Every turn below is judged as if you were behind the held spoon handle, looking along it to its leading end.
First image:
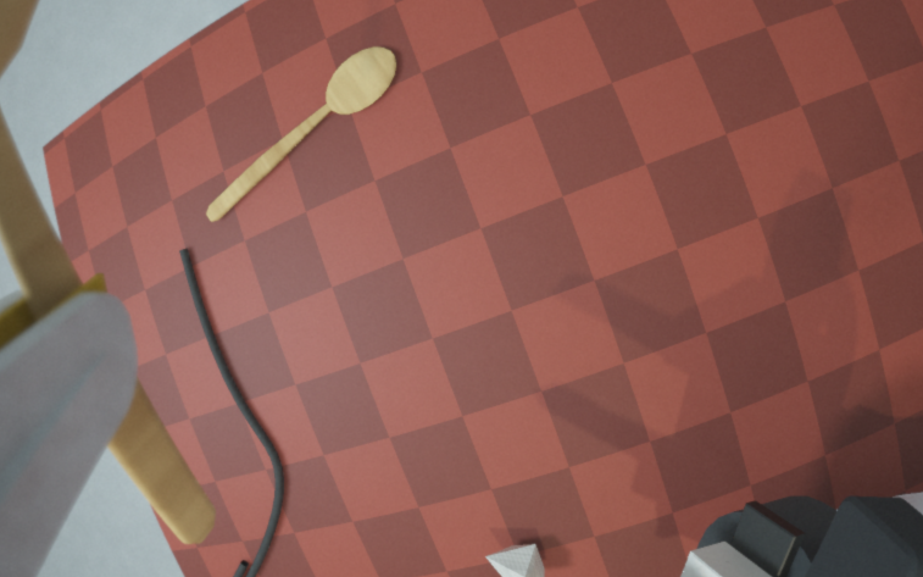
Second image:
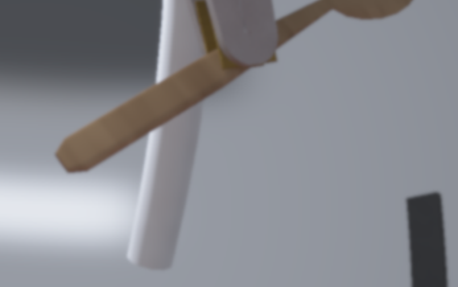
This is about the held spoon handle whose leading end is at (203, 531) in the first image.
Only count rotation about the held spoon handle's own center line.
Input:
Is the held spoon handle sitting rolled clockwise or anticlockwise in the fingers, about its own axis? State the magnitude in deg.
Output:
clockwise, 27°
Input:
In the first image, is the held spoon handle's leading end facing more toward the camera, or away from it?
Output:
away
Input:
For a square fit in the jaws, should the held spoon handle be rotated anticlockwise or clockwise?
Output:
anticlockwise
